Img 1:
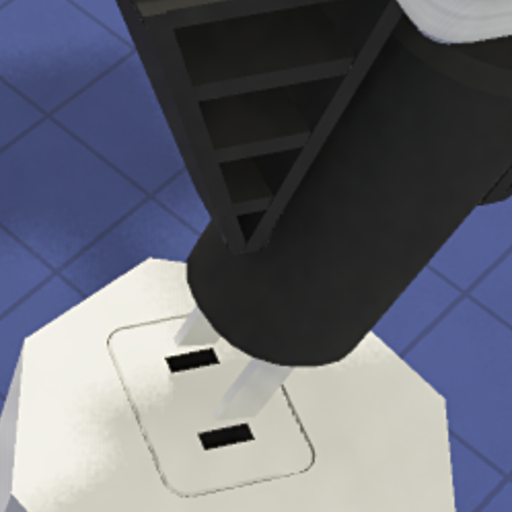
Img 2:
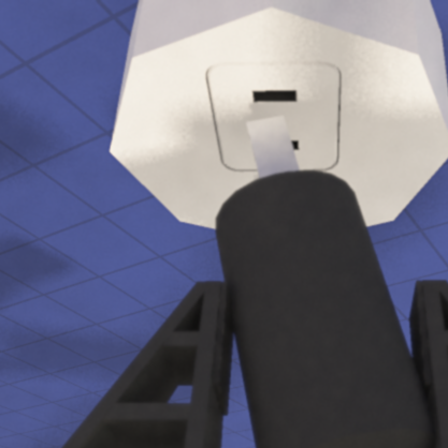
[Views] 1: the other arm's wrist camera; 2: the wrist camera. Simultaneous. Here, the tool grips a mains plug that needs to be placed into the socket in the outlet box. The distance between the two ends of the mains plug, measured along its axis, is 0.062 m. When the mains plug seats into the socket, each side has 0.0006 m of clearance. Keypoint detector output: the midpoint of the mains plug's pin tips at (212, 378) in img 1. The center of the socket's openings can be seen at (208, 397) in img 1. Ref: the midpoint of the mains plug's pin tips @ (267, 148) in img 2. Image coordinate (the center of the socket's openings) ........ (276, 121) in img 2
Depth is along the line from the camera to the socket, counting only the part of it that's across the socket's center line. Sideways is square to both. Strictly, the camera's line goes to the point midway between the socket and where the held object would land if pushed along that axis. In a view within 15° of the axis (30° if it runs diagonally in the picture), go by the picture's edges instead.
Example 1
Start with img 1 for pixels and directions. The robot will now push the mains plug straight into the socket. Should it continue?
No. Tilt the mains plug's tail end 5° left and 13° towards the camera, pivoting on its tip. Move the mains plug 0.9 mm right and 1.1 mm away from the camera. Then slide it straight in.
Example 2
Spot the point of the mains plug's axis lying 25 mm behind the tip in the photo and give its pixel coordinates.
(303, 255)
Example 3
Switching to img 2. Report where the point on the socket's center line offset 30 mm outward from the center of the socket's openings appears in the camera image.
(271, 265)
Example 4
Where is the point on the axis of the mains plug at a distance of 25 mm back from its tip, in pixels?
(297, 259)
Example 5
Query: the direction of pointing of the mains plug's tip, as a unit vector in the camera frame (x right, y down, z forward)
[-0.21, -0.80, 0.56]
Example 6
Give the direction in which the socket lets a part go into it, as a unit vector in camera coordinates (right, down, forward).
[0.01, -0.87, 0.49]
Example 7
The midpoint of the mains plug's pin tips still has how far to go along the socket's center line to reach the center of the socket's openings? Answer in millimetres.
6.0 mm
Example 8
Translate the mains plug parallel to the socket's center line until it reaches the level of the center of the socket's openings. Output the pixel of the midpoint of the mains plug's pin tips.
(268, 122)
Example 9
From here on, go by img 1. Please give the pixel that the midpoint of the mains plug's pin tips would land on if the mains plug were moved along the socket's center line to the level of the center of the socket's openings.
(200, 400)
